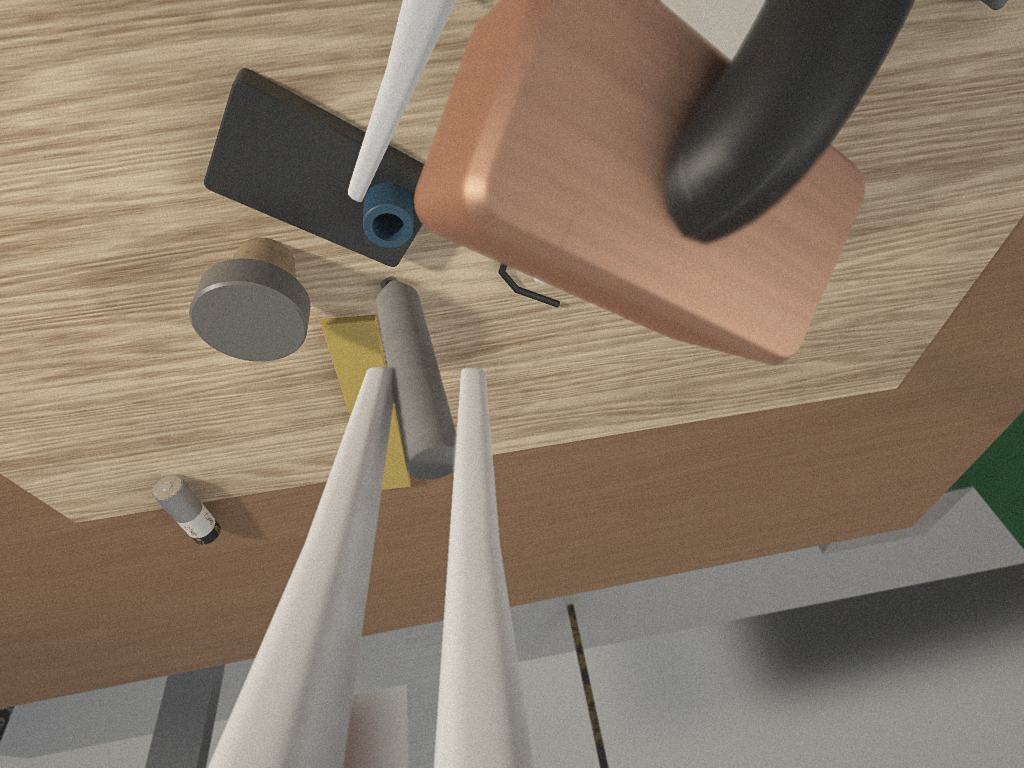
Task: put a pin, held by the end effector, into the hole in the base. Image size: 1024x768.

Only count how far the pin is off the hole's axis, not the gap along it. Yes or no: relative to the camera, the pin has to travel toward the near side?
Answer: No
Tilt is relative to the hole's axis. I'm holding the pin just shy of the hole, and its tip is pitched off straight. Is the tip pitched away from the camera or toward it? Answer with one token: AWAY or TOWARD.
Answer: AWAY
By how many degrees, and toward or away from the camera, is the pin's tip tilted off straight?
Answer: 2 degrees, away from the camera.
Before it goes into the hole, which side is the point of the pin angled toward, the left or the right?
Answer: It's angled toward the left.
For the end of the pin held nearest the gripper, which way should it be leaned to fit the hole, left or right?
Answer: left
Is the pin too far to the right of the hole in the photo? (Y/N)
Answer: Y
